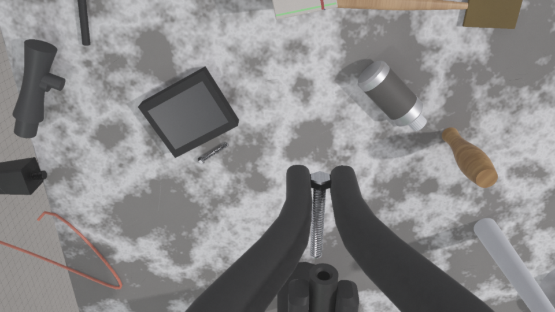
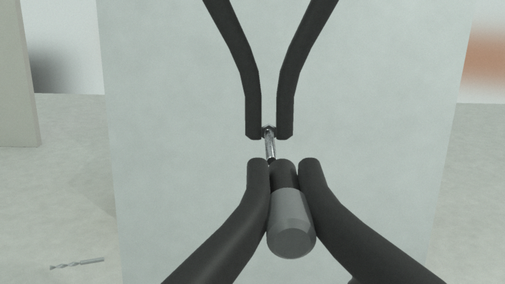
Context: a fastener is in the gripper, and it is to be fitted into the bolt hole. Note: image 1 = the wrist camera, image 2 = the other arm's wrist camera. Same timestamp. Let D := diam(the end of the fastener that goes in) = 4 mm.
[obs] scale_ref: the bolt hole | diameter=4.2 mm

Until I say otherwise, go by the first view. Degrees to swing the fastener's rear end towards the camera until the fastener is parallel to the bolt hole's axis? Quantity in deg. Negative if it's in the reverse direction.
0.6

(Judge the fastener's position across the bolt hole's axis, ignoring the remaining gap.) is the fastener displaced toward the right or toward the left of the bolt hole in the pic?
toward the left

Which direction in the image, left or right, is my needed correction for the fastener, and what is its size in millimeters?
Right, 3 mm
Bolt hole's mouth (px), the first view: (323, 273)
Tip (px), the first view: (315, 254)
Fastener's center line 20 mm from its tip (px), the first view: (318, 205)
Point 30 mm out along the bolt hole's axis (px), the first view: (329, 202)
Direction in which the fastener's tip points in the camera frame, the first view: [0.00, 0.86, 0.51]
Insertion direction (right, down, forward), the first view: [0.00, 0.86, 0.52]
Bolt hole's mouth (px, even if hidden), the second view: (281, 171)
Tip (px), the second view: (271, 161)
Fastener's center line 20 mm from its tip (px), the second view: (269, 140)
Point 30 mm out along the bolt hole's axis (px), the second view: (276, 137)
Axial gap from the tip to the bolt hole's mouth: 8 mm
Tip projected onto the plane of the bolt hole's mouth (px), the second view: (272, 172)
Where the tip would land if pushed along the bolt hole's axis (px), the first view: (314, 272)
